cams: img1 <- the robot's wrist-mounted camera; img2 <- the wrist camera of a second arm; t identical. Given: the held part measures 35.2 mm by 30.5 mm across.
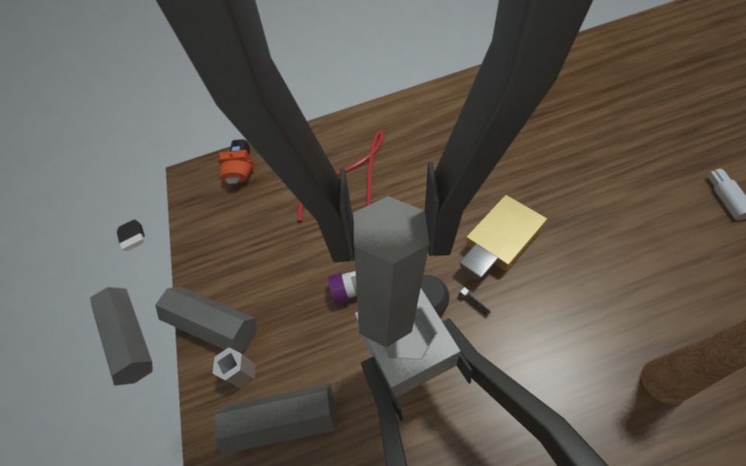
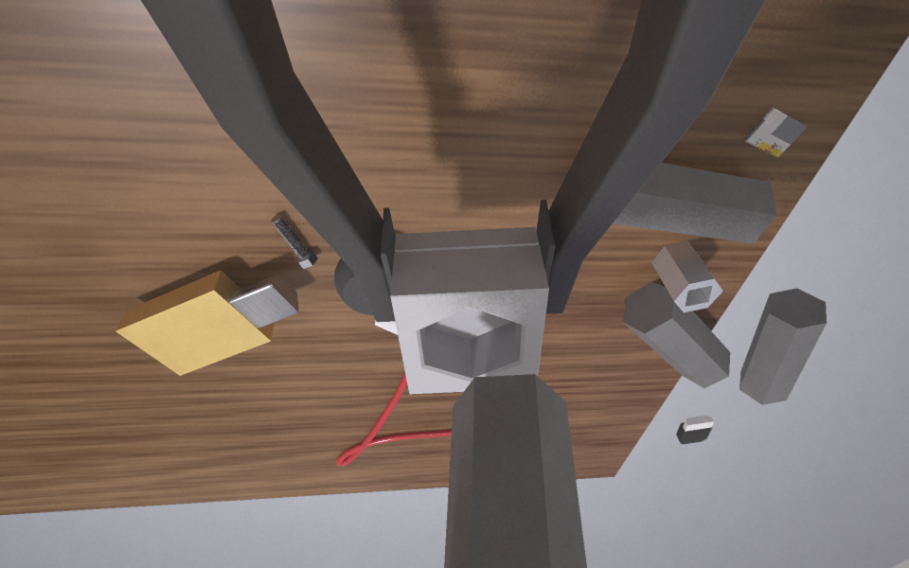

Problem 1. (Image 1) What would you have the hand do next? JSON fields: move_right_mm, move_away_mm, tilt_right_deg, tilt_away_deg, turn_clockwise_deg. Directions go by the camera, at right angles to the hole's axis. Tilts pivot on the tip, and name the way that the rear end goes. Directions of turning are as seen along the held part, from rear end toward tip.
{"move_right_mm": 12.4, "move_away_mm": -1.2, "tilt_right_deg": -4, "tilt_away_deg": -2, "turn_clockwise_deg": -24}
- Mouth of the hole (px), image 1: (405, 331)
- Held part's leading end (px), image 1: (384, 318)
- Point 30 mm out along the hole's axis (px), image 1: (406, 311)
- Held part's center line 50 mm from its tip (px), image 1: (387, 274)
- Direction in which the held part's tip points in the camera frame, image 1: [0.00, 0.60, 0.80]
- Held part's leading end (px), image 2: (508, 403)
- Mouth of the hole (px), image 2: (471, 347)
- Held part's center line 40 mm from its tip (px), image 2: (513, 540)
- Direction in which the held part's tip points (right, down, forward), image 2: [0.05, -0.71, 0.71]
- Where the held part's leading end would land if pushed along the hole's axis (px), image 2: (503, 358)
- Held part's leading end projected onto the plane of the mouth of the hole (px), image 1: (385, 330)
